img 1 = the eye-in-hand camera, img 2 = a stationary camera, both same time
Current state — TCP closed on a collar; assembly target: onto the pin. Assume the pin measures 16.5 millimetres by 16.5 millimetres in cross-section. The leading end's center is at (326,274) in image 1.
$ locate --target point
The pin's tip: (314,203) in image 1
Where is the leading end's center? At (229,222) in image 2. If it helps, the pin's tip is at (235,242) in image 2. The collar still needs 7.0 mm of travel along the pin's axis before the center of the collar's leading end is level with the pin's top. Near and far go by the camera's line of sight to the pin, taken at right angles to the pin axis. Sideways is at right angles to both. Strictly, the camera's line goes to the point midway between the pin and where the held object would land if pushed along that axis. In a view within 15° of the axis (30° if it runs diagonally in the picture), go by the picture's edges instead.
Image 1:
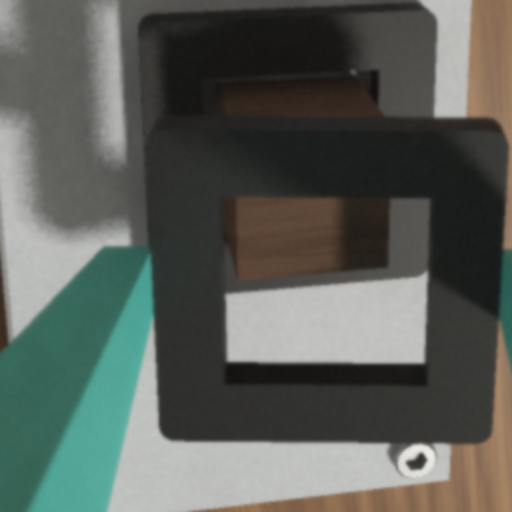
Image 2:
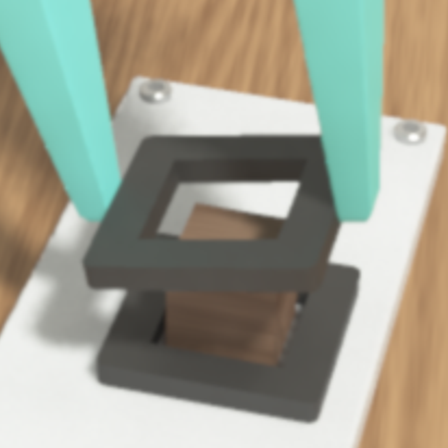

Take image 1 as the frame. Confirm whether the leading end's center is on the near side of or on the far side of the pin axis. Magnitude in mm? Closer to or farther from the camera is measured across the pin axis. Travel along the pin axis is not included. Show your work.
Image 1: leading end at (326,274), pin at (314,203)
Image 2: leading end at (229,222), pin at (235,242)
Let g be the gap along the axis, d the offset away from image 1's camera, and s the offset to the right in image 1
s ≈ -1.8 mm
In image 1 it looks 6.9 mm out along the axis: 0.44 g + 0.9 d + 0.02 s = 6.9
In image 2 it looks 2.9 mm out along the axis: 0.8 g - 0.59 d + 0.1 s = 2.9
Solving: g = 7.0 mm, d = 4.3 mm
Final answer: Far side, 4.3 mm
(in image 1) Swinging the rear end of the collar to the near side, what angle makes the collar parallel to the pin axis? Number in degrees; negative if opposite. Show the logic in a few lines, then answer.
Leading end at (326,274)
10 mm back along its center line: (326,323)
If it were straight, that would be at (347,323)
The difference has a component of 7.0 px to the near side
At about 9.34 px/mm, that's 7.0 / 9.34 = 0.7 mm
Its rear end leans asin(0.7 / 10) = 4° that way, so its leading end points to the far side
Final answer: -4
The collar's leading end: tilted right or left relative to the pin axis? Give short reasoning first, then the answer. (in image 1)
Leading end at (326,274)
10 mm back along its center line: (326,323)
If it were straight, that would be at (347,323)
The difference has a component of 19.8 px left
At about 10.82 px/mm, that's 19.8 / 10.82 = 1.8 mm
Its rear end leans asin(1.8 / 10) = 10° that way, so its leading end points right
Final answer: Right
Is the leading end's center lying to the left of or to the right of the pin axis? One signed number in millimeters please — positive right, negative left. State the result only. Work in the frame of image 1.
-1.8
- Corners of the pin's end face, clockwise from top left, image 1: (234,135), (391,125), (388,267), (237,280)
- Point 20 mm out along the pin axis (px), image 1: (355,293)
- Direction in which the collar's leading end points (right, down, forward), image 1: [0.01, -0.31, 0.95]
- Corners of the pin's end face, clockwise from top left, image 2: (195,202), (301,220), (277,285), (167,266)
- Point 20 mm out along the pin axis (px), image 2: (240,130)
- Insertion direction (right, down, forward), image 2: [-0.03, 0.78, 0.62]
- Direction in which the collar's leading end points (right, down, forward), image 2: [0.16, 0.80, 0.57]
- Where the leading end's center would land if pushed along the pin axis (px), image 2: (227,261)
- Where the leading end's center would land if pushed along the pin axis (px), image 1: (313,244)
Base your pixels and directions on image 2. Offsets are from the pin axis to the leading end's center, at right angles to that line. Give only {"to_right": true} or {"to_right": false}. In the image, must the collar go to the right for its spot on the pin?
{"to_right": true}
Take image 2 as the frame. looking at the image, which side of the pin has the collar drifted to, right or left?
left
